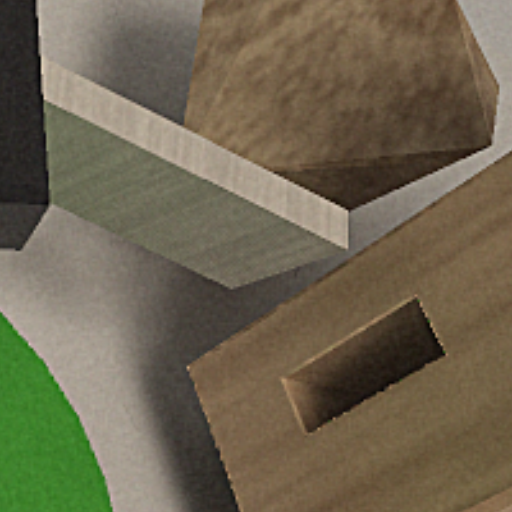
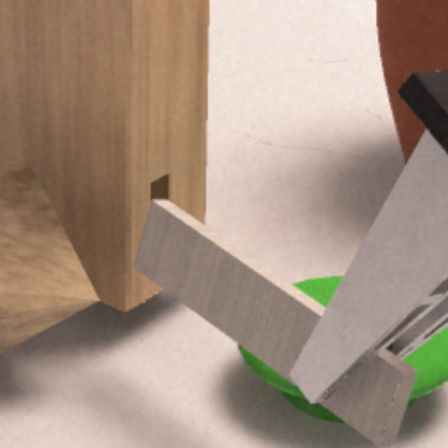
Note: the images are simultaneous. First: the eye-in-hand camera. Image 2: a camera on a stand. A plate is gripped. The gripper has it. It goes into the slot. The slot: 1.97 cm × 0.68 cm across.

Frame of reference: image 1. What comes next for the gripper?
Swing the plate's back end 11 degrees toward the bottom of the picture and 10 degrees to the near side, pivoting on its tip. Turn it 17 degrees counterclockwise, as seen from its back end. Shift the plate 10.9 mm toward the bottom of the picture and 6.1 mm to the near side. Then slide it straight in.
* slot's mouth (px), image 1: (358, 366)
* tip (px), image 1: (289, 251)
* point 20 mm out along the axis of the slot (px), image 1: (233, 341)
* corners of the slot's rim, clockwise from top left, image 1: (282, 378), (414, 296), (443, 353), (305, 433)
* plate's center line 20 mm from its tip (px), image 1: (149, 183)
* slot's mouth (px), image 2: (160, 214)
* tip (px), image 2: (149, 233)
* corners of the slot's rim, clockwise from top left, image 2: (151, 183), (169, 173), (168, 244), (151, 254)
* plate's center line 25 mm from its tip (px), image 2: (211, 276)
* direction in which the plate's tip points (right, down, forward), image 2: [-0.64, -0.40, 0.66]
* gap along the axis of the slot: 6.8 mm
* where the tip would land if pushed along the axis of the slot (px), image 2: (127, 224)
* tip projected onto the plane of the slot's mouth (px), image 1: (329, 261)
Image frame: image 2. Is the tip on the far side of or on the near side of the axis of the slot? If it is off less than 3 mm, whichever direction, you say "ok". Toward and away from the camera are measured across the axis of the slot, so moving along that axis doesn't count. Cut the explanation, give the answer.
near side
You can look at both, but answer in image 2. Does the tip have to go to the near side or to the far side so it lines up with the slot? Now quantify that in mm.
11.3 mm to the far side
